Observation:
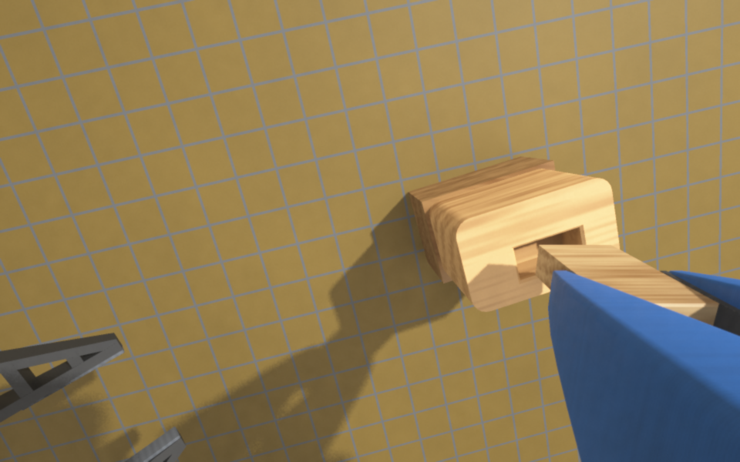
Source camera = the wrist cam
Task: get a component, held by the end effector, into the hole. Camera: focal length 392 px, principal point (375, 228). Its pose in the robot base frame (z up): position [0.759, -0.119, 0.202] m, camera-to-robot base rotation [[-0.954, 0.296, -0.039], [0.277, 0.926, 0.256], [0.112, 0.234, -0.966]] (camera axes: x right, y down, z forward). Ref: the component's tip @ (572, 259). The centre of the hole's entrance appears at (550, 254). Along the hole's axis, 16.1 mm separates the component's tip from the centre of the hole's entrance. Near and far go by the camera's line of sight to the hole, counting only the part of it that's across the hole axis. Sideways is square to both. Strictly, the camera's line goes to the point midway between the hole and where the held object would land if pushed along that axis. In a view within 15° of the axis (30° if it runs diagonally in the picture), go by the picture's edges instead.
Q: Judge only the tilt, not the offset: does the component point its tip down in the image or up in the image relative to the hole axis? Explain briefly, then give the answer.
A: Tip at (572, 259)
10 mm back along its center line: (587, 271)
If it were straight, that would be at (591, 269)
The difference has a component of 2.9 px down in the image
At about 3.33 px/mm, that's 2.9 / 3.33 = 0.9 mm
Its back end leans asin(0.9 / 10) = 5° that way, so its tip points up in the image
So: Up

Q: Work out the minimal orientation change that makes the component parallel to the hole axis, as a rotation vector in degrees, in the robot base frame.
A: [0, -7, 0]

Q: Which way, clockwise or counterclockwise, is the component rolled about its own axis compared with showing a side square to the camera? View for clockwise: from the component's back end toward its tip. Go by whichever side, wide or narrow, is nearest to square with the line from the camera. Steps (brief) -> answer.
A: Across its tip, its midline runs from (570, 273) to (574, 246)
Square to the camera, that would run from (562, 270) to (582, 248)
So it's rolled about 35° counterclockwise
So: Counterclockwise

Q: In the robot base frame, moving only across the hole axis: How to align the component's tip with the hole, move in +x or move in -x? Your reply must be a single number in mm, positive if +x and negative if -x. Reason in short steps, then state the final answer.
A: Move down in the image ≈ 1.9 mm, along [0.70, 0.72, 0.00]
Move away from the camera ≈ 3.6 mm, along [-0.72, 0.70, 0.00]
x: 1.9 × 0.7 + 3.6 × -0.72 = -1.3 mm
So: -1.3

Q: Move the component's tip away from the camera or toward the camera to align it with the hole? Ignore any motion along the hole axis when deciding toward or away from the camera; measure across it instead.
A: Away

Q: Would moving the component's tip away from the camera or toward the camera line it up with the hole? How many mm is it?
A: 3.6 mm away

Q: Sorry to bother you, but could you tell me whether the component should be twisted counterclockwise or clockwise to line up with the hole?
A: Counterclockwise

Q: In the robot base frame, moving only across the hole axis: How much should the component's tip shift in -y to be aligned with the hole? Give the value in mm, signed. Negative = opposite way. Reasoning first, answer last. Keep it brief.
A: Move down in the image ≈ 1.9 mm, along [0.70, 0.72, 0.00]
Move away from the camera ≈ 3.6 mm, along [-0.72, 0.70, 0.00]
y: 1.9 × 0.72 + 3.6 × 0.7 = 3.9 mm
So: -3.9

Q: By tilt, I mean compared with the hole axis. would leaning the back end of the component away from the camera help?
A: yes

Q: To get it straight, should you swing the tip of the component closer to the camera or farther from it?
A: closer

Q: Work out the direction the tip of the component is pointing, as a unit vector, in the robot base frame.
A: [-0.12, -0.01, -0.99]

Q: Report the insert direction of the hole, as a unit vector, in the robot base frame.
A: [0.00, 0.00, -1.00]

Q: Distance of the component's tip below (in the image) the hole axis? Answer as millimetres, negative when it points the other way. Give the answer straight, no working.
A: -1.9

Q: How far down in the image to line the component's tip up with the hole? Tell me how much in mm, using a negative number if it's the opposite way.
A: 1.9

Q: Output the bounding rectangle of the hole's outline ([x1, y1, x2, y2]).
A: [514, 227, 586, 281]

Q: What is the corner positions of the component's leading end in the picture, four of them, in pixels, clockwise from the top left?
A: (539, 246), (608, 246), (603, 273), (536, 273)

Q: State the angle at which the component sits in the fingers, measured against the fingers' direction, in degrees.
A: 0

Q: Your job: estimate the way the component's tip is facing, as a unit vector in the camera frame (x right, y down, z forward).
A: [0.00, -0.27, 0.96]

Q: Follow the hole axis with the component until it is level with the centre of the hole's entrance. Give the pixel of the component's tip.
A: (546, 246)
